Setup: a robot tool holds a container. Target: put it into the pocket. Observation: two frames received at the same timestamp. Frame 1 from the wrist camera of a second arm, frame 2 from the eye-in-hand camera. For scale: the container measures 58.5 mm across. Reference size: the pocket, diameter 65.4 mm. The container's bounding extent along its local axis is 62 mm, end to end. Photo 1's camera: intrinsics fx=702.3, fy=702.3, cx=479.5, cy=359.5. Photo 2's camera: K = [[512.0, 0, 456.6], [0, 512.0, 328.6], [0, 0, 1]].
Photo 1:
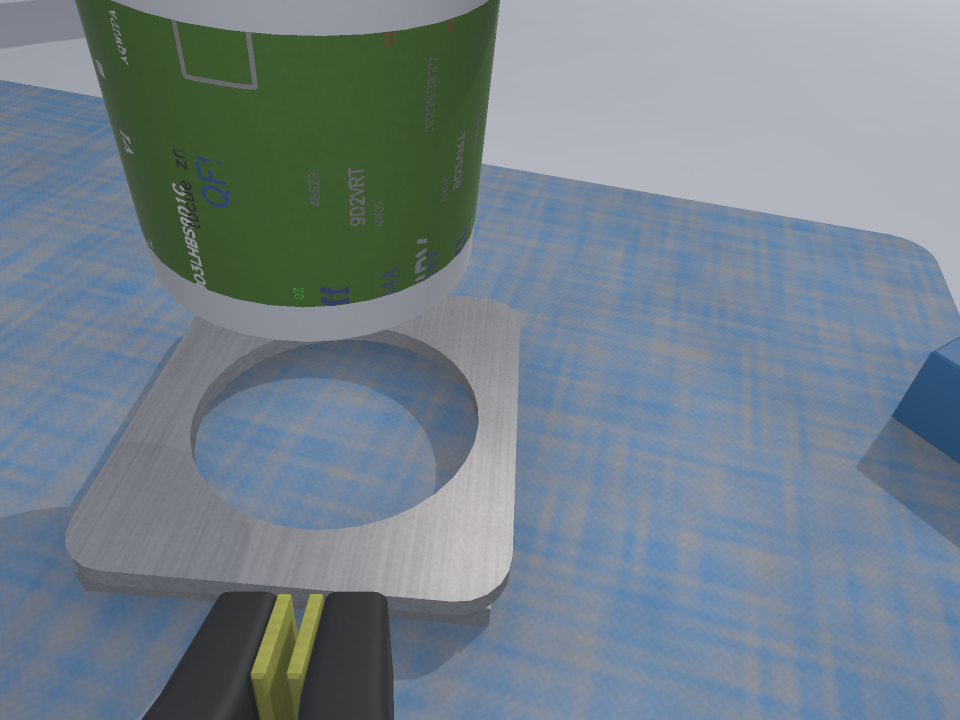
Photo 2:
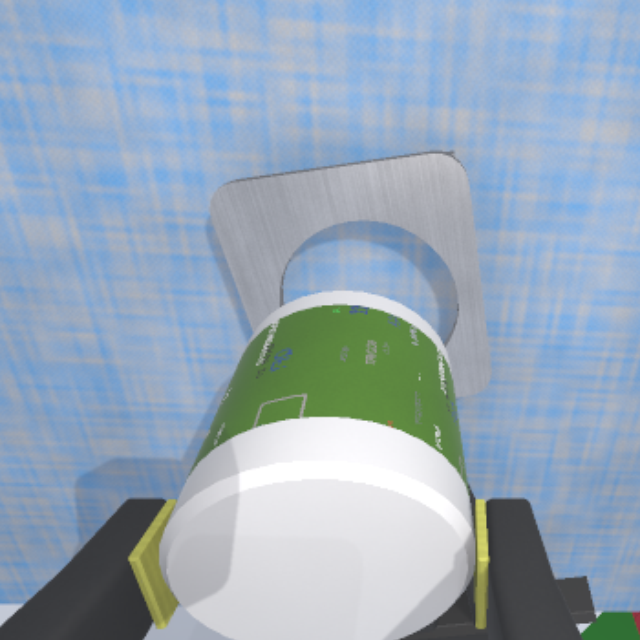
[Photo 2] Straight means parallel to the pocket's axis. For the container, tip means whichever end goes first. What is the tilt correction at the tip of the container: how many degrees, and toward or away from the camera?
3° away from the camera

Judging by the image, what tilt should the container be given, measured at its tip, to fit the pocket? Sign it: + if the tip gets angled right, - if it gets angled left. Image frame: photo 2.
4°

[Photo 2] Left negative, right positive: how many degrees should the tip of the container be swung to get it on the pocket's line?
4°

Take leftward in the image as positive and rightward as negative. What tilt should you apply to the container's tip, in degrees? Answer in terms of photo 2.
-4°
